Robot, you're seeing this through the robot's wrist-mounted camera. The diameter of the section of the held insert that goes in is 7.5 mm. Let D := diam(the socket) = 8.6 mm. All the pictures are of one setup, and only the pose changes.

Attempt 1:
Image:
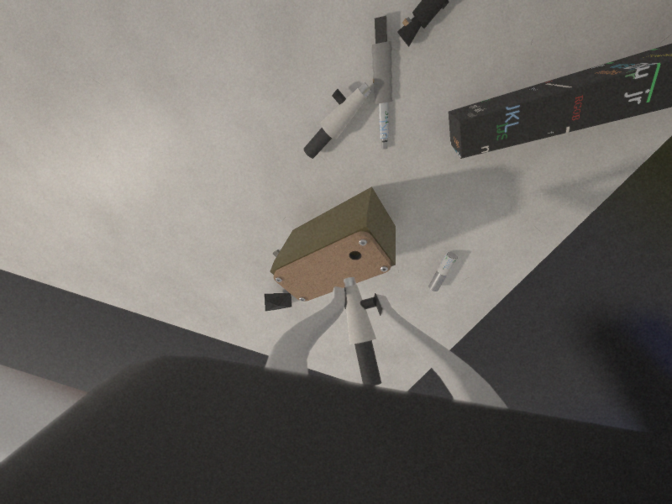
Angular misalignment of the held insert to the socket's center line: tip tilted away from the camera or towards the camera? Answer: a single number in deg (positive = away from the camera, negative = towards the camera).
-30
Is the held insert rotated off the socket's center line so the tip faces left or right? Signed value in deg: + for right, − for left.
-17

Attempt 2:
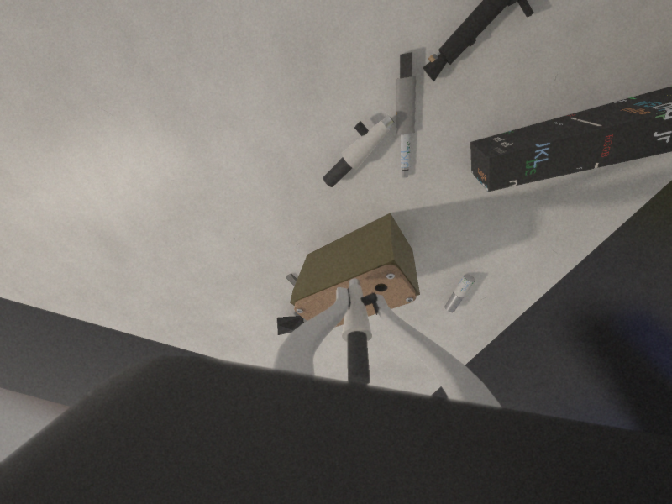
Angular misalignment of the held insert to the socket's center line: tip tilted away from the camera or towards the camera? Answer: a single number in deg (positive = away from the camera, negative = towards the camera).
1
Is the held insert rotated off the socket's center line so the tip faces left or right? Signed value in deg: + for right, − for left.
-2

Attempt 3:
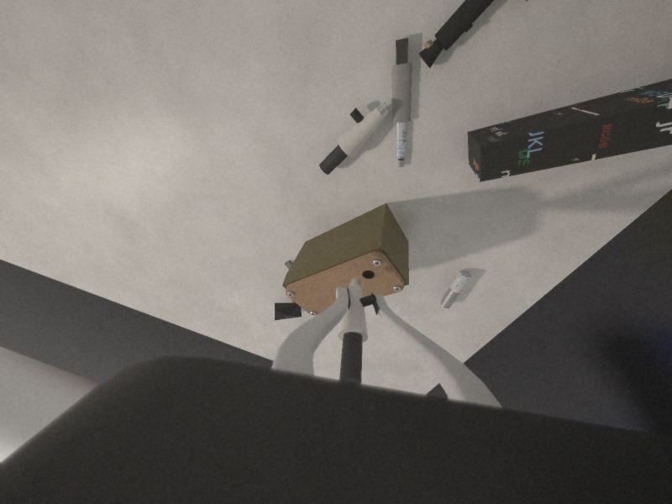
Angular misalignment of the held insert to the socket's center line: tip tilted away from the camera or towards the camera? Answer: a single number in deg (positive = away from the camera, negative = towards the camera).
0
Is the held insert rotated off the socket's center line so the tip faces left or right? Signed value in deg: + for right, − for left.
-2

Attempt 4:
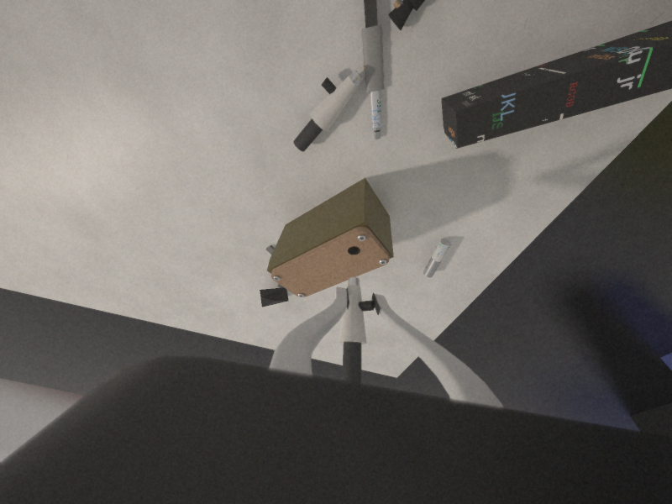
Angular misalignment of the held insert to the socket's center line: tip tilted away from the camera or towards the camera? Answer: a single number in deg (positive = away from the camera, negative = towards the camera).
-18
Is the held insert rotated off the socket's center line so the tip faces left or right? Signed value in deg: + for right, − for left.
3

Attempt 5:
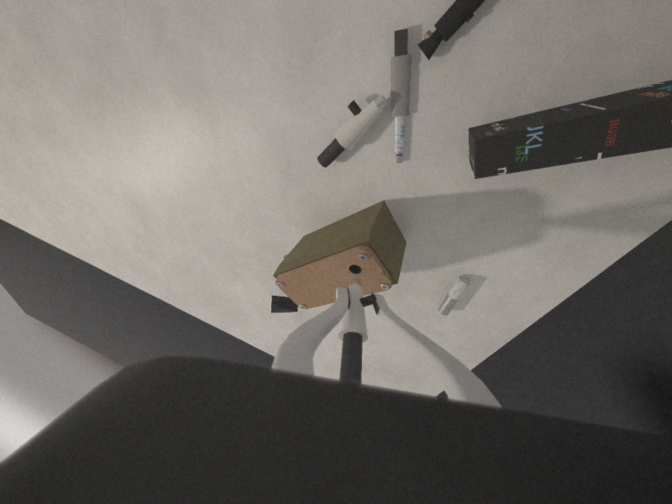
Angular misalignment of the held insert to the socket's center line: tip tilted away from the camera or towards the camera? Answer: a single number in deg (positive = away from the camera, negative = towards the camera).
0
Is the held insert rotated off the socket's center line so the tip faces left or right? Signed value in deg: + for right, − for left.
-9

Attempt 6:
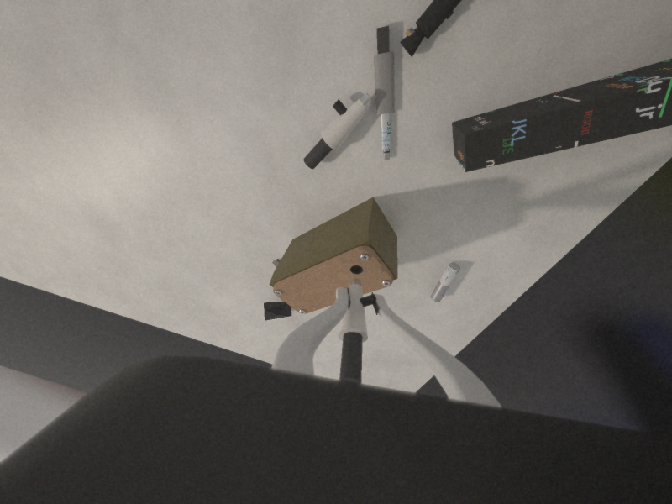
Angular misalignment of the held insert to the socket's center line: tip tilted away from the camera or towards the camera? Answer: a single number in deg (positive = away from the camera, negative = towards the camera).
0
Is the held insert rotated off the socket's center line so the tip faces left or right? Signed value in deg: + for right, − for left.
0

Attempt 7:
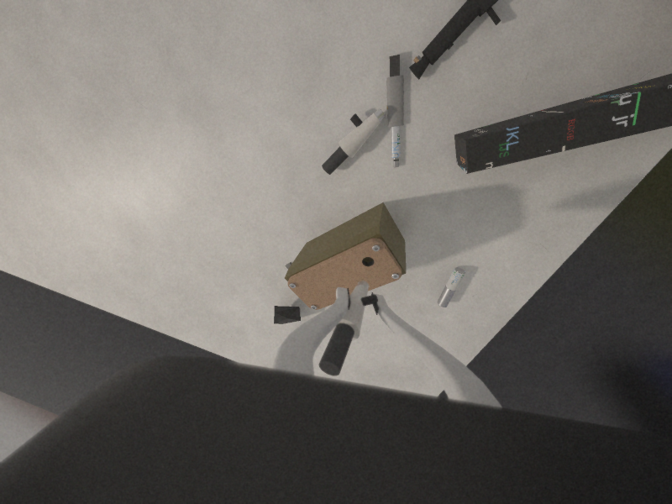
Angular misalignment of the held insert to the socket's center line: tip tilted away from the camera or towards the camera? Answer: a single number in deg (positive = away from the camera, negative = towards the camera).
3
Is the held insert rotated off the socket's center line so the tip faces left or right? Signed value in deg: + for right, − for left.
12

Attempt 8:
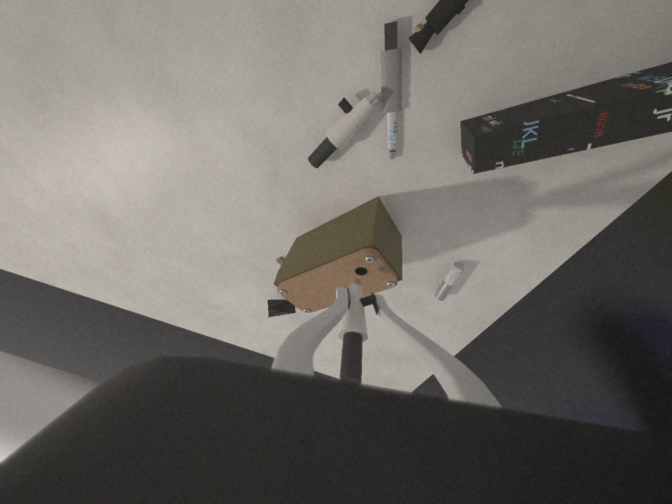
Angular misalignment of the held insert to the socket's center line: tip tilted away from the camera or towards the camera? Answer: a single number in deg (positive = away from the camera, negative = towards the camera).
2
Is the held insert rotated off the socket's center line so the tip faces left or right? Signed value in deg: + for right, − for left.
-1
